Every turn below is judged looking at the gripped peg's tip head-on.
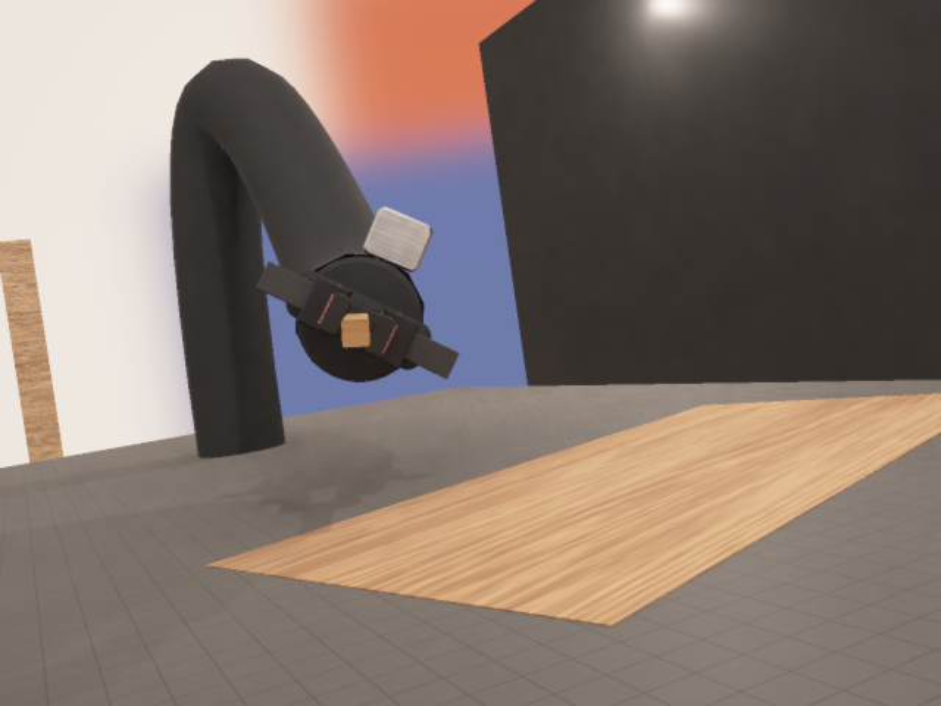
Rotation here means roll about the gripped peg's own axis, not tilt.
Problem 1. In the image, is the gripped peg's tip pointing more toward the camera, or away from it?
toward

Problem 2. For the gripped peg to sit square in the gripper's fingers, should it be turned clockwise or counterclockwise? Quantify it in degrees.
clockwise, 28.8°

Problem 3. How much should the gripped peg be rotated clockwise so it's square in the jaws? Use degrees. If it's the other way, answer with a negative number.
28.8
